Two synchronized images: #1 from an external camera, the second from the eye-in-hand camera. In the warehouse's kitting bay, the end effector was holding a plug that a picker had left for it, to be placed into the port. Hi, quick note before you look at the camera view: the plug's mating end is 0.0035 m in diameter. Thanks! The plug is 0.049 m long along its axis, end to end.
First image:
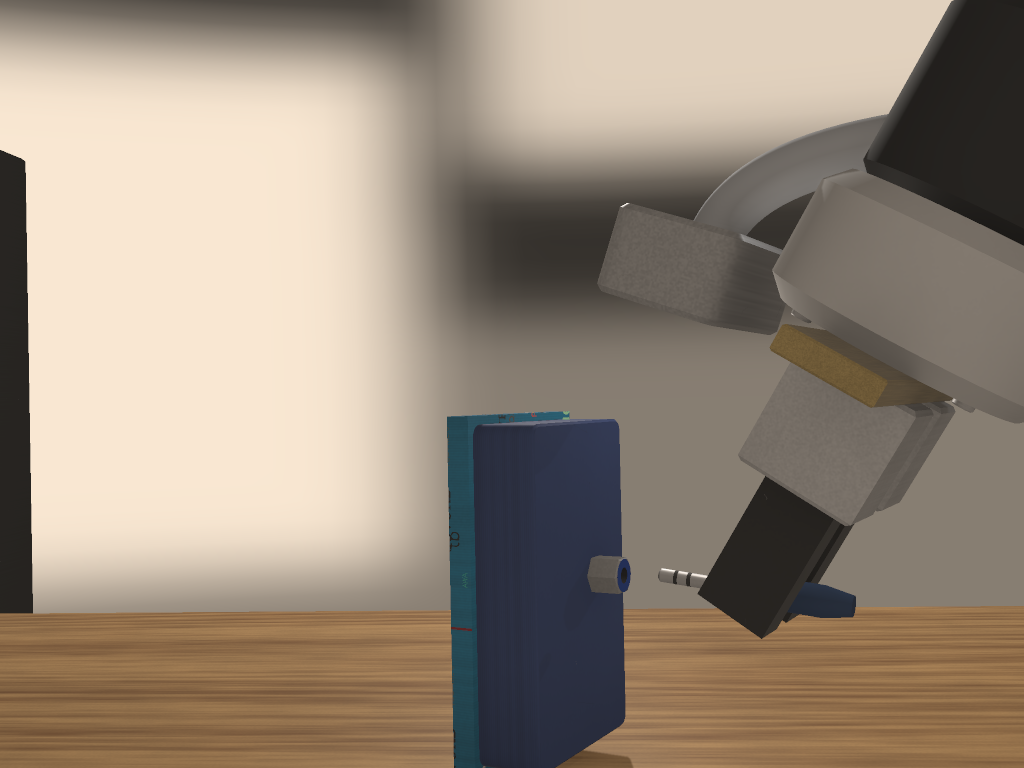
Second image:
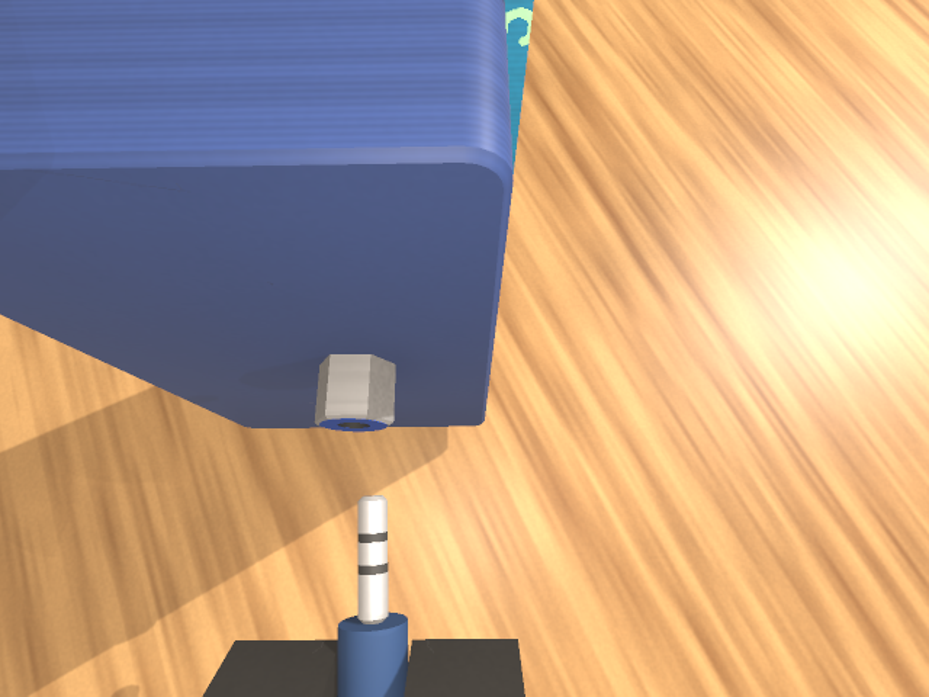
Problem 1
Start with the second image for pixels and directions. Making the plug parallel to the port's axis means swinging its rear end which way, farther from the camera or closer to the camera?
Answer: Closer

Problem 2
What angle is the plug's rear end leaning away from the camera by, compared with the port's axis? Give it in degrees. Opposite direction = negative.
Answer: 5
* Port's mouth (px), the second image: [353, 425]

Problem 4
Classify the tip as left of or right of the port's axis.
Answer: Right

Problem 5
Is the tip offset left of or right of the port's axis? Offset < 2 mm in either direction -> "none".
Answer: Right
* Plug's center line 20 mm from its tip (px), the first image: [735, 587]
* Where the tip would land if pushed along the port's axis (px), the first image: [628, 572]

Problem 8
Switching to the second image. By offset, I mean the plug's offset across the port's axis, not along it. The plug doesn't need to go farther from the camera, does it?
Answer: Yes, it does.
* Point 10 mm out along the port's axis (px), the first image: [659, 577]

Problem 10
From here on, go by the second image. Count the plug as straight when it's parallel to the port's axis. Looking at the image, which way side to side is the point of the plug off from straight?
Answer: Left
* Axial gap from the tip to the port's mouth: 8.8 mm
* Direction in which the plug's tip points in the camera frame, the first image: [-0.89, -0.08, 0.46]
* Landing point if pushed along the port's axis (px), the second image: [376, 424]
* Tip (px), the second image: [372, 495]
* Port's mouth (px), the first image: [623, 575]
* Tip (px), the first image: [659, 574]
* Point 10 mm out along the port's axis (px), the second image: [348, 506]
